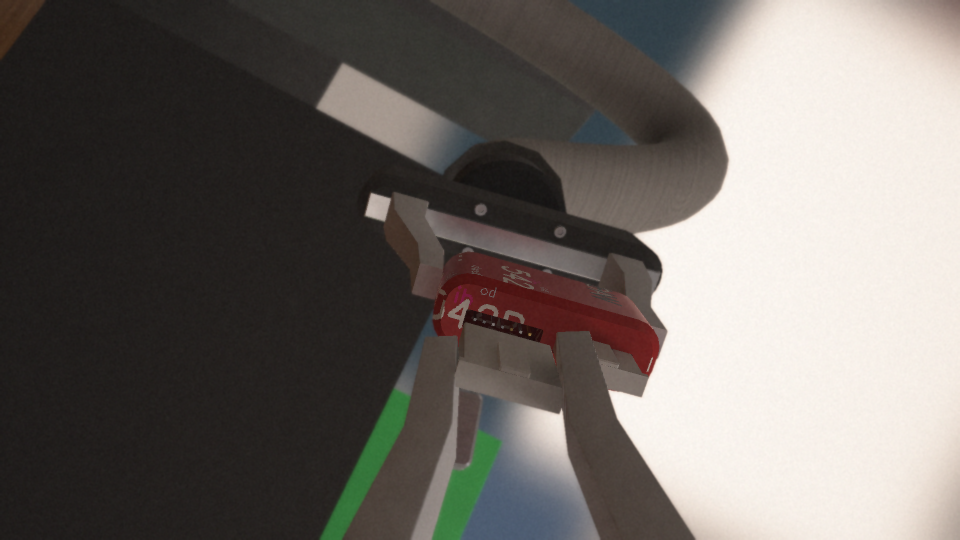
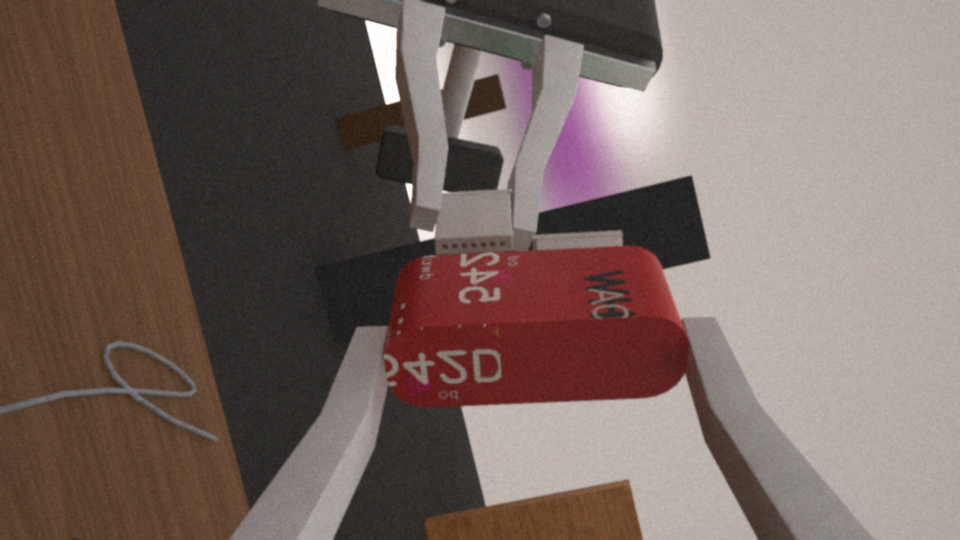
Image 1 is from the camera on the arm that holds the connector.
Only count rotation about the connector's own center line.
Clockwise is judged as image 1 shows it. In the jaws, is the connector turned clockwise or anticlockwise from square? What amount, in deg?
19 degrees clockwise

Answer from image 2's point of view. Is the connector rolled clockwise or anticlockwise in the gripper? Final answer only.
anticlockwise
